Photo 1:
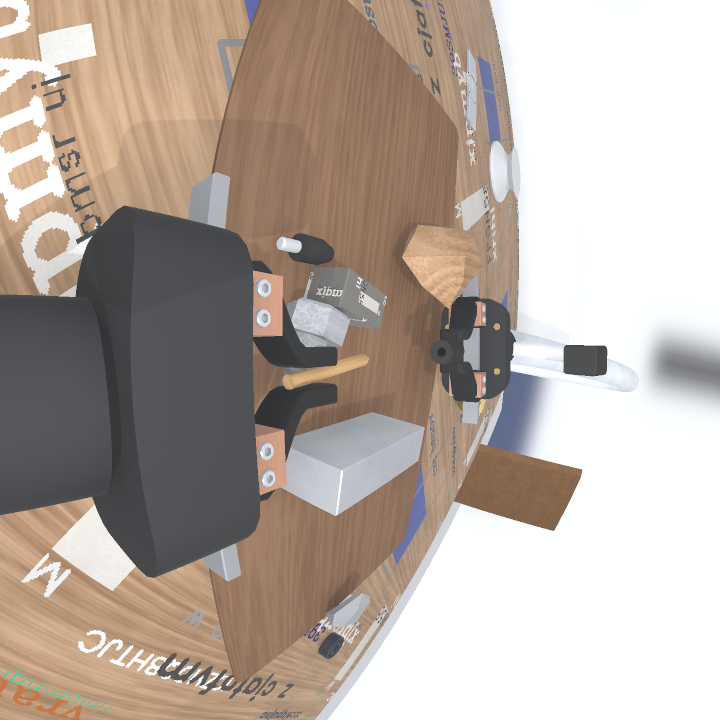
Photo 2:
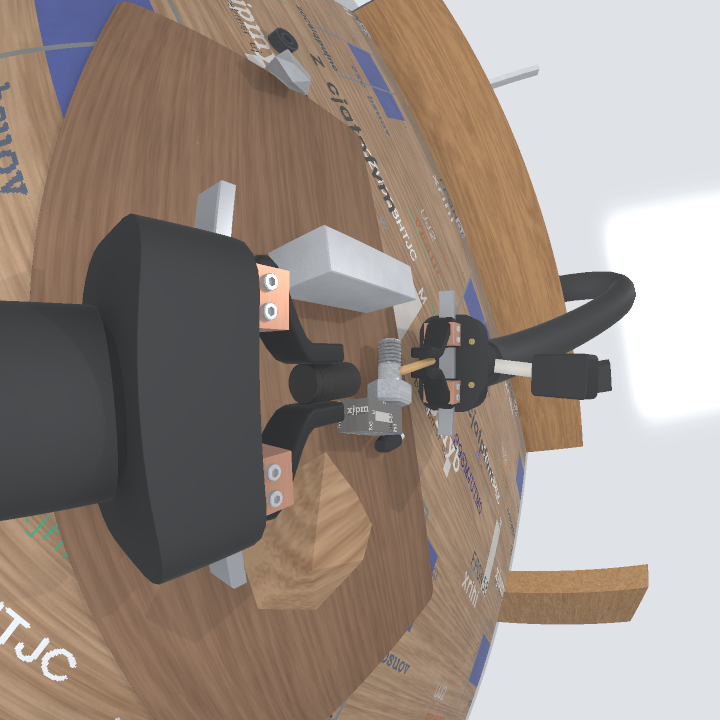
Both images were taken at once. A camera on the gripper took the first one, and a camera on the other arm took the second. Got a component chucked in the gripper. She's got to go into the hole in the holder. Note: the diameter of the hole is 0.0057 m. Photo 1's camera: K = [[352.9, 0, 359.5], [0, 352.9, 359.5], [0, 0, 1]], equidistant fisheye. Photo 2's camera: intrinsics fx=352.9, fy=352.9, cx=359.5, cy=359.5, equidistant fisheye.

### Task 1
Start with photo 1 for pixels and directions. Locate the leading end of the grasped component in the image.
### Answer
(366,358)

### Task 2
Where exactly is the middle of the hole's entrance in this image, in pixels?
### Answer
(441,352)

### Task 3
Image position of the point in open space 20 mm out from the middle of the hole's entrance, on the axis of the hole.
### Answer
(428,353)

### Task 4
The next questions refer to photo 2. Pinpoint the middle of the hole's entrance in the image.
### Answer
(346,379)

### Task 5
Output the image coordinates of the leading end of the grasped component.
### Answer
(400,371)

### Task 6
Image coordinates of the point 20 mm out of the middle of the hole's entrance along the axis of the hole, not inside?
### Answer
(372,377)

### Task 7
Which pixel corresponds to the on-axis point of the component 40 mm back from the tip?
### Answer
(426,362)

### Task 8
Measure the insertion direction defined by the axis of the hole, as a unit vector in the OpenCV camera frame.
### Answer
[-0.56, 0.02, -0.83]

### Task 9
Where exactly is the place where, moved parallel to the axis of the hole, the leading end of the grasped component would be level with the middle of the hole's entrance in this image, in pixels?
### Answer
(326,377)

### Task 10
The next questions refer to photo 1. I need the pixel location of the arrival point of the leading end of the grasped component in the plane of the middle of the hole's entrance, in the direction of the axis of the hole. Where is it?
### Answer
(425,352)

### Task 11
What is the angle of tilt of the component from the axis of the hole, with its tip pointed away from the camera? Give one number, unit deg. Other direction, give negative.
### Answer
-1

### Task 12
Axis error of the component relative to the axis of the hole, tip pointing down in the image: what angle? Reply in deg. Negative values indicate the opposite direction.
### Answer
-6

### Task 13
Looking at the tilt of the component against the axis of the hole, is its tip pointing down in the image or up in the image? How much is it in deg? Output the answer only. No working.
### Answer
up, 6 deg

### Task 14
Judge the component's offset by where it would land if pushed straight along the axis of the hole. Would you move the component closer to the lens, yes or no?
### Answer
Yes

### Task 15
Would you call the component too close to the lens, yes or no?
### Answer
No
